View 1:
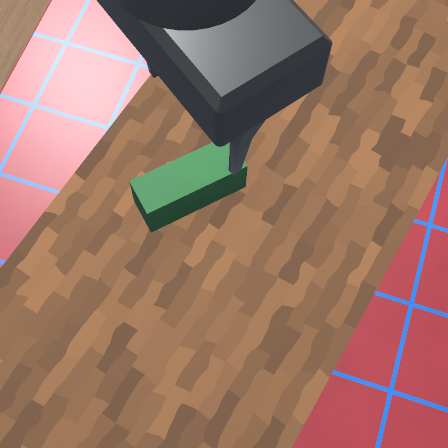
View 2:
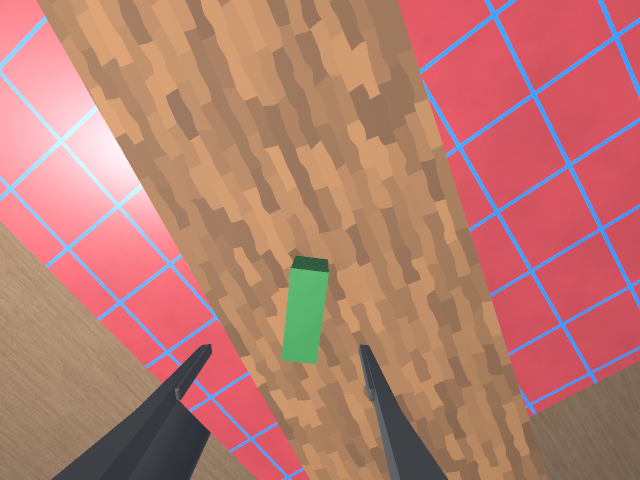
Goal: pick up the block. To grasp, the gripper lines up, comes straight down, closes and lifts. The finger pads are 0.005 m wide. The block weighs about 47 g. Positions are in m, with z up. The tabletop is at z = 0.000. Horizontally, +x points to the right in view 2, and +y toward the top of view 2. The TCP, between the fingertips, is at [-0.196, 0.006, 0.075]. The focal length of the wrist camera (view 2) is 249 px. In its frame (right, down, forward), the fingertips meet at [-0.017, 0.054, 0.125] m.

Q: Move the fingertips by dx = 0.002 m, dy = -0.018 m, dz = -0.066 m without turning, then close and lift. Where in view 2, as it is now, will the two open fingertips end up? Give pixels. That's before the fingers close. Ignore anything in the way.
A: [253, 315] and [348, 315]

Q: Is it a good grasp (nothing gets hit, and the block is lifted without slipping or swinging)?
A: Yes
